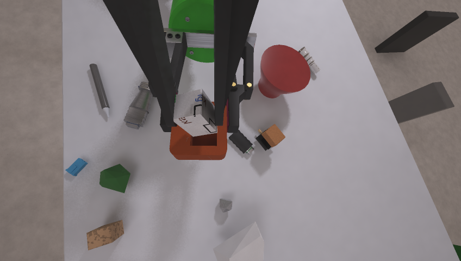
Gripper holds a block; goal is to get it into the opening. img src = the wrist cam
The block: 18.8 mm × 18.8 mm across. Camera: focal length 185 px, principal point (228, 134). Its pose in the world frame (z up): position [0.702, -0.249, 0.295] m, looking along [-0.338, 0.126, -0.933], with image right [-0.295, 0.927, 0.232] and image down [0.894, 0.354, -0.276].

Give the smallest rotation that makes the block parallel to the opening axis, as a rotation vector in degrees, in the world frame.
[-21, -3, -1]

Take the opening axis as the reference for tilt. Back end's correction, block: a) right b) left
a

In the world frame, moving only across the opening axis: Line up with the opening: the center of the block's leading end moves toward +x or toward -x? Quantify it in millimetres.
3 mm +x

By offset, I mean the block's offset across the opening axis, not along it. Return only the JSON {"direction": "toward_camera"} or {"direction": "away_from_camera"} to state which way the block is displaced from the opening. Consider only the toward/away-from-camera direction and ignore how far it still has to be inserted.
{"direction": "away_from_camera"}

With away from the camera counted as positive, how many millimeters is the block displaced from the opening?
3 mm

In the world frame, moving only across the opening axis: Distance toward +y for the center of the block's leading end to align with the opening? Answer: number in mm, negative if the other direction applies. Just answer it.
-1

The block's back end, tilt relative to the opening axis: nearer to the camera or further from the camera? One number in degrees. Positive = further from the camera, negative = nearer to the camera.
7

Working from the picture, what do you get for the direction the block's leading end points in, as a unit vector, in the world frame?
[-0.06, 0.51, -0.86]

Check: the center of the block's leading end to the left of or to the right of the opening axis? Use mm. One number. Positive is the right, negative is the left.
2
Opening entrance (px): (203, 133)
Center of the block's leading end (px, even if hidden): (205, 123)
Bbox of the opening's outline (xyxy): [190, 121, 216, 145]
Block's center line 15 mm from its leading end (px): (196, 113)
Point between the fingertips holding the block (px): (196, 120)
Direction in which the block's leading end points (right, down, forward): [0.29, 0.37, 0.88]
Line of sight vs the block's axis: 35°
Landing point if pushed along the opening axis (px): (206, 129)
